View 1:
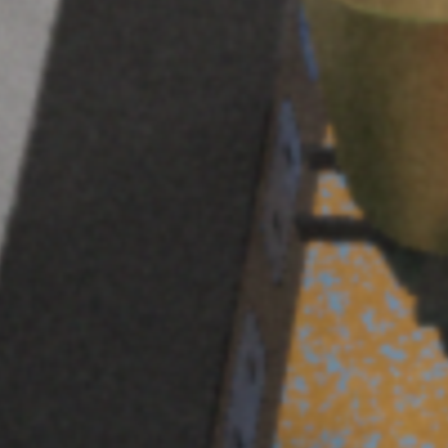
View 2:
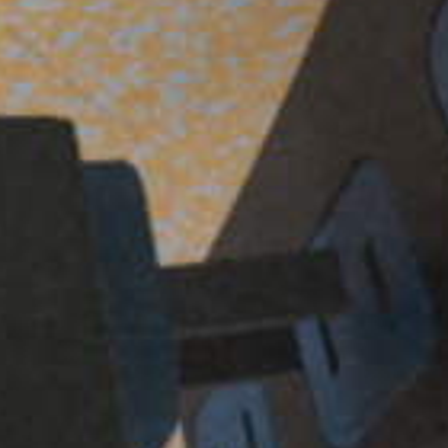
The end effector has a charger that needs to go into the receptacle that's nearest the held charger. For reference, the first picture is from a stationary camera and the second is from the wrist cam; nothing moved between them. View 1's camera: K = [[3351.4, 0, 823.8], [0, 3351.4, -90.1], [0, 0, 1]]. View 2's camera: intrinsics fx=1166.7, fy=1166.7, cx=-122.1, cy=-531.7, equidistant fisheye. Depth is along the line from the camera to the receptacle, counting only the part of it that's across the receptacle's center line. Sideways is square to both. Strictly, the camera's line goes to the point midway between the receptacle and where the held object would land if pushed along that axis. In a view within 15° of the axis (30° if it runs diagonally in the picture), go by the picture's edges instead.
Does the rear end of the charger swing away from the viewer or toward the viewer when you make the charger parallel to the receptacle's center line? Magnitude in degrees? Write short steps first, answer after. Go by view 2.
If it were straight, the charger would be seen about 68° from end-on
It's seen about 67° from end-on
Its rear end leans 68 - 67 = 1° toward the viewer, so its tip points away from the viewer
=> 1° away

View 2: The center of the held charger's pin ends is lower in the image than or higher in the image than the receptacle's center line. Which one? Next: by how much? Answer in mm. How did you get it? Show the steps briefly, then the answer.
Tip at (318, 314), receptacle at (351, 312)
Gap along the axis ≈ 3.0 mm
Pushed straight in, it lands at (350, 308)
Its miss has a component of 3.3 px toward the top of the picture
Scale that way ≈ 10.65 px/mm
Offset = 3.3 / 10.65 = 0.3 mm
=> 0.3 mm higher

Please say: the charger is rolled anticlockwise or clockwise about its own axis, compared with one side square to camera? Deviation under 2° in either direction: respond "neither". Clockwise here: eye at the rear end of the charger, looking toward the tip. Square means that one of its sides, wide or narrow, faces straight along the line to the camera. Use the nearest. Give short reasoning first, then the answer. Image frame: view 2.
Across its tip, its midline runs from (310, 284) to (326, 344)
Square to the camera, that would run from (315, 280) to (321, 347)
So it's rolled about 25° anticlockwise
=> Anticlockwise

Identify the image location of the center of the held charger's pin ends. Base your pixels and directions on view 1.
(302, 192)

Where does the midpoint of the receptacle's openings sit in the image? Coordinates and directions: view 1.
(282, 190)

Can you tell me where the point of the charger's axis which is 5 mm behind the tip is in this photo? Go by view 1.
(333, 194)

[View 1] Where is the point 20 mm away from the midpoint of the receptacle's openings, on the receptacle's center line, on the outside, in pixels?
(408, 196)

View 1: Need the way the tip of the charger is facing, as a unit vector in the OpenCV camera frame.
[-1.00, -0.05, 0.04]

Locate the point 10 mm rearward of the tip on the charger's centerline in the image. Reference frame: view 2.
(208, 328)

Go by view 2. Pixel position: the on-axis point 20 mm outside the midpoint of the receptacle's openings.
(127, 339)

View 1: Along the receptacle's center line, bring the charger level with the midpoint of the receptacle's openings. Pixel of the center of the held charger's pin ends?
(283, 191)
